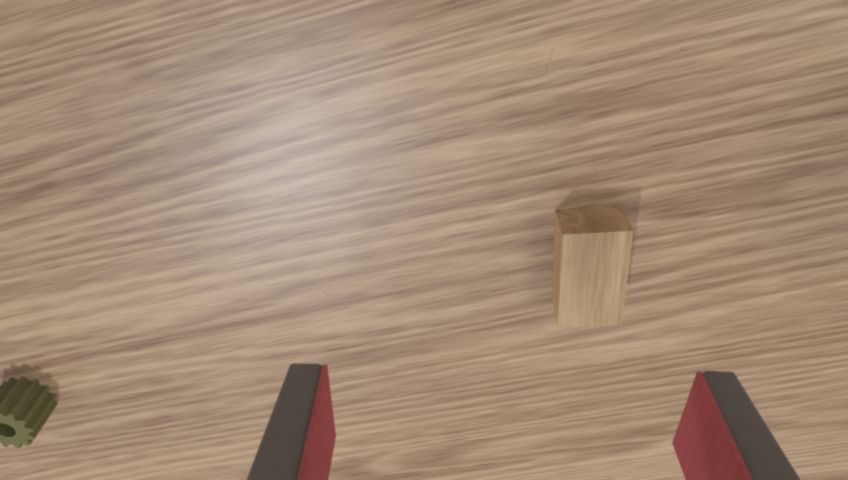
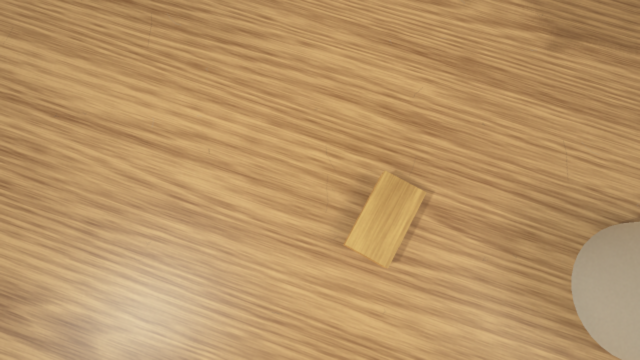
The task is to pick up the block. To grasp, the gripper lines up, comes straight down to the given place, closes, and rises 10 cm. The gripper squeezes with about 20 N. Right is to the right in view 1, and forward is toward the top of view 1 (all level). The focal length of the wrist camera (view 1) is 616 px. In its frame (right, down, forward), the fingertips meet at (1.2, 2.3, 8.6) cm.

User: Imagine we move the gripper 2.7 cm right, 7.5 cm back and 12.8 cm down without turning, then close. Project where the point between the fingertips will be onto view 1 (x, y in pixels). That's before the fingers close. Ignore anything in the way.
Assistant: (535, 277)

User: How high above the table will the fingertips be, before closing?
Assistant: 1.0 cm

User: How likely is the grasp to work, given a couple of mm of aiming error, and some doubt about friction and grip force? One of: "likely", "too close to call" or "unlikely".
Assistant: unlikely

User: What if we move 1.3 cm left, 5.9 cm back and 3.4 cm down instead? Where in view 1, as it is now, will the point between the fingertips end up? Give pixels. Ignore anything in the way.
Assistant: (421, 459)

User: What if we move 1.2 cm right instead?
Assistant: (594, 406)

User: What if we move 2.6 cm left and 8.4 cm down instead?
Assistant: (377, 144)
